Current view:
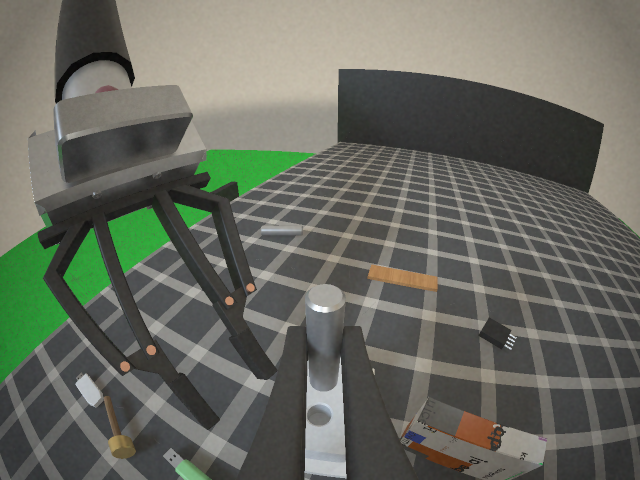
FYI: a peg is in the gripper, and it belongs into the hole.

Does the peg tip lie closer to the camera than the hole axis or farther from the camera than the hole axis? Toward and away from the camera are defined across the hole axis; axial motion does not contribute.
Farther

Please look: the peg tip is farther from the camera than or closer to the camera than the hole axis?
Farther

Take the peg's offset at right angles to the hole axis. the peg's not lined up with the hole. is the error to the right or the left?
to the right

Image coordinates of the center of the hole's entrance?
(319, 414)

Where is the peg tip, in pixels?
(323, 380)

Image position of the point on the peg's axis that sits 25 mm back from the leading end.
(324, 348)

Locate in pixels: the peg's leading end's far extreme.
(323, 371)

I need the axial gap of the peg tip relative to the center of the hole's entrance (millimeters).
28.9

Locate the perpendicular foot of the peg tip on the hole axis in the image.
(319, 390)

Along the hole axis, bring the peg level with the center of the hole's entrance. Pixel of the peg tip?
(323, 405)
